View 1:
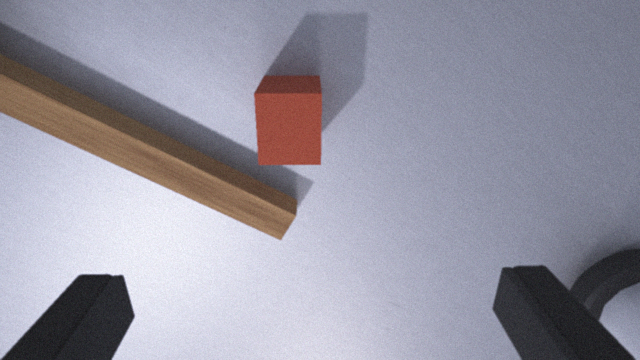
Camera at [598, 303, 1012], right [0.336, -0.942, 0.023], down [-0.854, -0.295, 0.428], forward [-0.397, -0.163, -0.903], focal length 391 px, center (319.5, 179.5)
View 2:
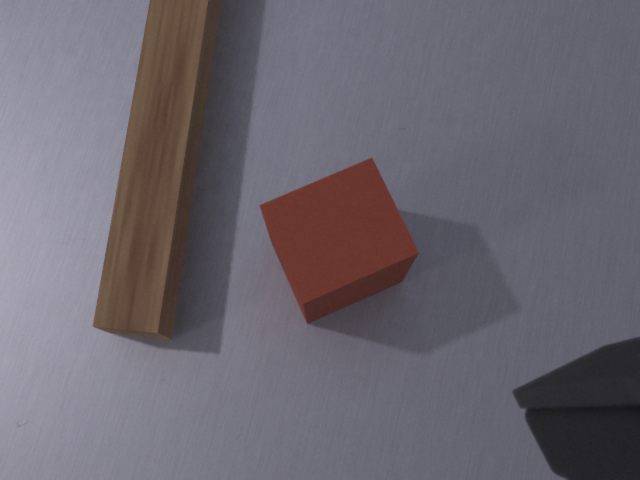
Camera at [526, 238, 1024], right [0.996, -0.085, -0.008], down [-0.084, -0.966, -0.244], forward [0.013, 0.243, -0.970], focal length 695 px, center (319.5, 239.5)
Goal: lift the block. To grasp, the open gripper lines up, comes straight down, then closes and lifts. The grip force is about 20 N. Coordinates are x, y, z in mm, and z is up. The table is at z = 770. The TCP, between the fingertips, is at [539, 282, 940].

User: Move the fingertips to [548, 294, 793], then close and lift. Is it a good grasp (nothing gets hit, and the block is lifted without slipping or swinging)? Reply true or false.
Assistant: true

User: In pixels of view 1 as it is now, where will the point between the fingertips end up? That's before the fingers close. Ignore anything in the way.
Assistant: [296, 94]

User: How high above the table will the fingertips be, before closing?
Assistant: 23 mm

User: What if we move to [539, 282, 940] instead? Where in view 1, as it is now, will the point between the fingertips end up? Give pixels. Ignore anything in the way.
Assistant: [314, 291]

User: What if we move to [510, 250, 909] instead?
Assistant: [372, 314]
